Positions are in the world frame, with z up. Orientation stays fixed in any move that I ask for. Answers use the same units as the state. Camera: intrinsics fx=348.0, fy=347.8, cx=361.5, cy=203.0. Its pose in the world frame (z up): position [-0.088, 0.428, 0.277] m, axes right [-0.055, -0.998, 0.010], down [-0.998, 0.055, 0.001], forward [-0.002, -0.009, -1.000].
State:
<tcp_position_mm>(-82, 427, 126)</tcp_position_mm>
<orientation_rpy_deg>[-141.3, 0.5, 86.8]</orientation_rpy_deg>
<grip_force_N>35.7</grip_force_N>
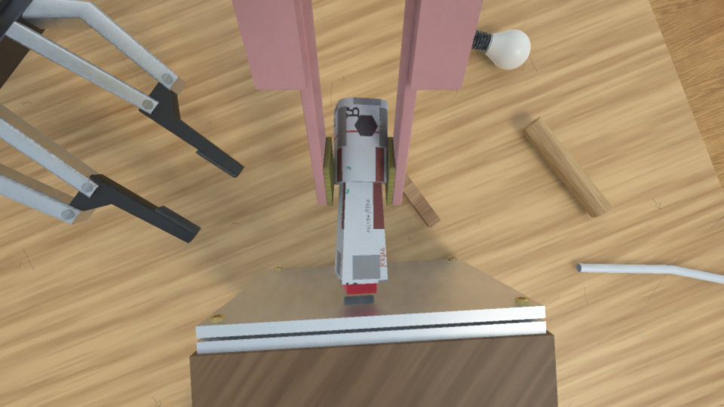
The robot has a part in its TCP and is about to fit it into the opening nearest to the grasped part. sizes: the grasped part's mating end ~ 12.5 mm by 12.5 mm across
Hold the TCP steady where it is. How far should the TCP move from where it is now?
(0, 0, 0)
